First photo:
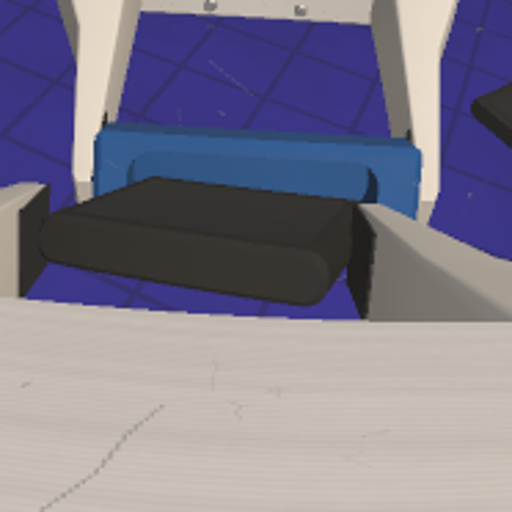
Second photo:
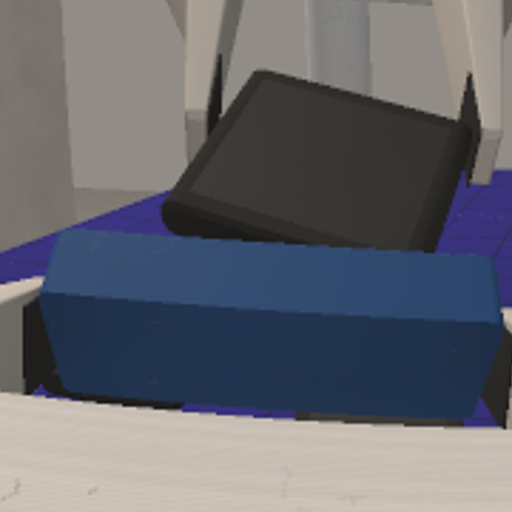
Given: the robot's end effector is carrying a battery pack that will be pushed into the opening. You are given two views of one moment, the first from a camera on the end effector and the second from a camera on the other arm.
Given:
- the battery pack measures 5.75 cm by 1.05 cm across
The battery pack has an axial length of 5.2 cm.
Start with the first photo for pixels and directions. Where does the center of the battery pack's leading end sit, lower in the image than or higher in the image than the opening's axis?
lower

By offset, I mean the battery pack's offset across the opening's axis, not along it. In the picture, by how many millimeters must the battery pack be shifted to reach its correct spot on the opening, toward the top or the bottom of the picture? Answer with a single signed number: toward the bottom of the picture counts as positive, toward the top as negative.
-3 mm

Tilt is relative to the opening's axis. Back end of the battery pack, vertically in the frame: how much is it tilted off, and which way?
2°, up

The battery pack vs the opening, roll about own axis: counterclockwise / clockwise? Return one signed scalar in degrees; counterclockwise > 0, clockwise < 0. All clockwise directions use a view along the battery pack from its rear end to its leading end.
0

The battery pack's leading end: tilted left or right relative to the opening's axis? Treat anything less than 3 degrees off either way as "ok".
right

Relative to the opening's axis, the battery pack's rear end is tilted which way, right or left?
left
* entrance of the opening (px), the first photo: (252, 188)
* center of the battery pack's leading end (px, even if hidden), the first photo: (252, 208)
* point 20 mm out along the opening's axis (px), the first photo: (254, 207)
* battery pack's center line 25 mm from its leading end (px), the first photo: (218, 230)
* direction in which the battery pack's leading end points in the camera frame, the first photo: [0.34, -0.02, 0.94]
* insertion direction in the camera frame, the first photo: [0.04, -0.07, 1.00]
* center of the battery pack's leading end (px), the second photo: (283, 256)
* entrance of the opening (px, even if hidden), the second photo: (280, 278)
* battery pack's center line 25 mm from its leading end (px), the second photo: (324, 178)
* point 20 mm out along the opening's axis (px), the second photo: (286, 207)
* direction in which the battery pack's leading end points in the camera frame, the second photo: [-0.36, 0.64, -0.68]
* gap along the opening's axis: 9 mm
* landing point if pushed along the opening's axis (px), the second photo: (281, 288)
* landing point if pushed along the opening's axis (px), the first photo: (251, 200)
